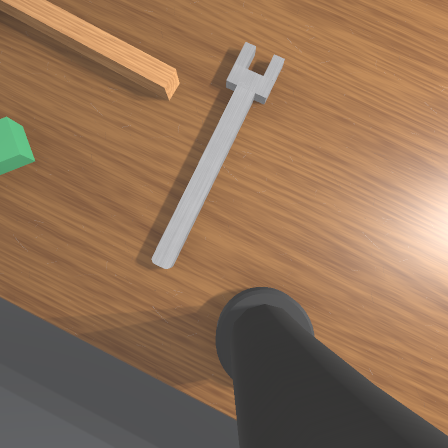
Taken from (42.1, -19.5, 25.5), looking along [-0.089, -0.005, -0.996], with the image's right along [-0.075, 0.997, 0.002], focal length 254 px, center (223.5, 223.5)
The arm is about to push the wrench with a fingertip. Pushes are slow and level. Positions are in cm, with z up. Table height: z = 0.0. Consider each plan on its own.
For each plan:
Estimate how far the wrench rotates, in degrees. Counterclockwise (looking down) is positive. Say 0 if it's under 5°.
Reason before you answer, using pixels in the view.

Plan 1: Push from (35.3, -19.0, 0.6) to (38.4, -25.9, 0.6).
Center of mass: (219, 146)
Path: (233, 179) to (161, 204)
Looking along the push, its line passes 3.6 cm left of the center of mass.
Pushing on the left turns it clockwise.
Answer: -17

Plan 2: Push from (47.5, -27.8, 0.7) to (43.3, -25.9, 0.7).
Center of mass: (219, 146)
Path: (132, 296) to (156, 254)
The line of the push goes through the center of mass.
That leaves almost no lever to turn it.
Answer: 0

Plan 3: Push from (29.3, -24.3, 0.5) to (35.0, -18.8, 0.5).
Center of mass: (219, 146)
Path: (186, 118) to (235, 176)
Looking along the push, its line passes 0.7 cm right of the center of mass.
Pushing on the right turns it counterclockwise.
Answer: 17

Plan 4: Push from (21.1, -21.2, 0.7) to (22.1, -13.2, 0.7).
Center of mass: (219, 146)
Path: (222, 44) to (298, 58)
Looking along the push, its line passes 10.8 cm left of the center of mass.
Pushing on the left turns it clockwise.
Answer: -19

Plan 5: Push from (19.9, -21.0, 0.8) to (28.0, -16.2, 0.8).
Center of mass: (219, 146)
Path: (225, 33) to (266, 110)
Looking along the push, its line passes 6.0 cm left of the center of mass.
Pushing on the left turns it clockwise.
Answer: -23

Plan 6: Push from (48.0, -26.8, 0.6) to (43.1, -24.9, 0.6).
Center of mass: (219, 146)
Path: (142, 303) to (167, 253)
The line of the push goes through the center of mass.
That leaves almost no lever to turn it.
Answer: 0

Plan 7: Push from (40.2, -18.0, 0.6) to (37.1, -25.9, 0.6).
Center of mass: (219, 146)
Path: (239, 228) to (163, 192)
Looking along the push, its line passes 6.6 cm left of the center of mass.
Pushing on the left turns it clockwise.
Answer: -20

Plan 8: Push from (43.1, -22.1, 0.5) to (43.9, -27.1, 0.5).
Center of mass: (219, 146)
Path: (196, 254) to (144, 259)
Looking along the push, its line passes 10.6 cm left of the center of mass.
Pushing on the left turns it clockwise.
Answer: -11
